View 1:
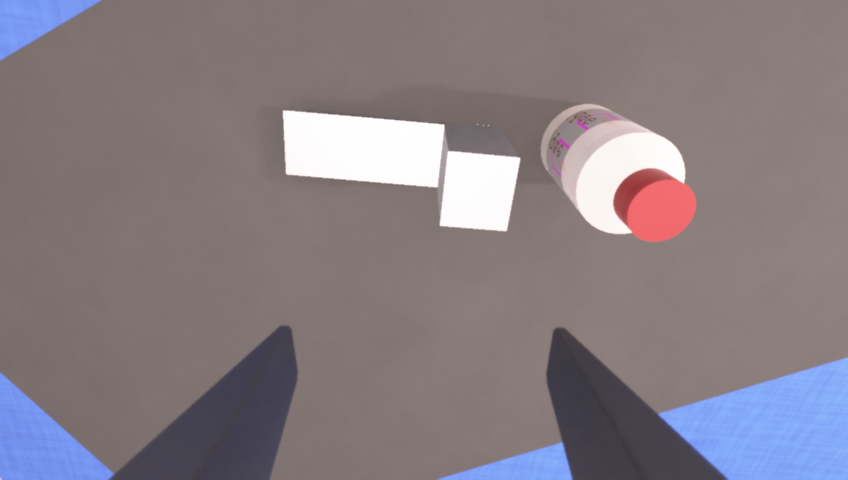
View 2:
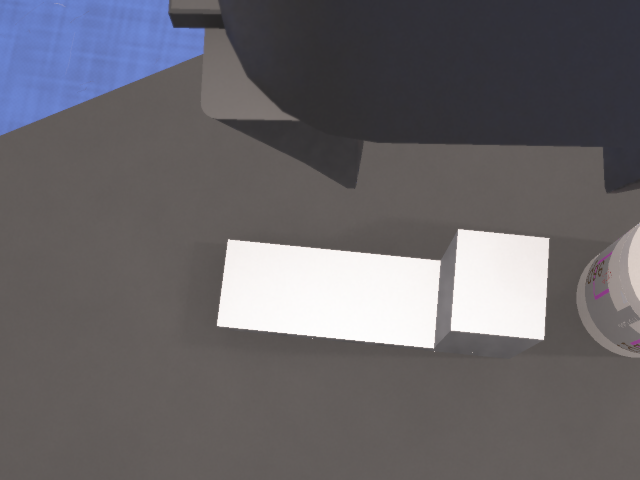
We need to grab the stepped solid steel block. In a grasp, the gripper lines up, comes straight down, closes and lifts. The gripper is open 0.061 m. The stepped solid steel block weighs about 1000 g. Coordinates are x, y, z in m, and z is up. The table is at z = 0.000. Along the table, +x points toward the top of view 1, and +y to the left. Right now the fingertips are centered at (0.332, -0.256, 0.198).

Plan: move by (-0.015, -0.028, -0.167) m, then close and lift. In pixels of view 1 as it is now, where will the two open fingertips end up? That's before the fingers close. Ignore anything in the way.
(420, 181) and (524, 182)

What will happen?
It's held firmly, and lifts cleanly.

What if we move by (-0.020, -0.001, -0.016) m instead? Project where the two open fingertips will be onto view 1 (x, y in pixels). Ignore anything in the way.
(322, 368) and (531, 369)

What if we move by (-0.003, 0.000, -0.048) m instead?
(332, 262) and (513, 264)

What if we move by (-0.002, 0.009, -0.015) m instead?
(277, 320) and (502, 322)

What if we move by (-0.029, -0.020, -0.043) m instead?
(391, 334) and (565, 335)
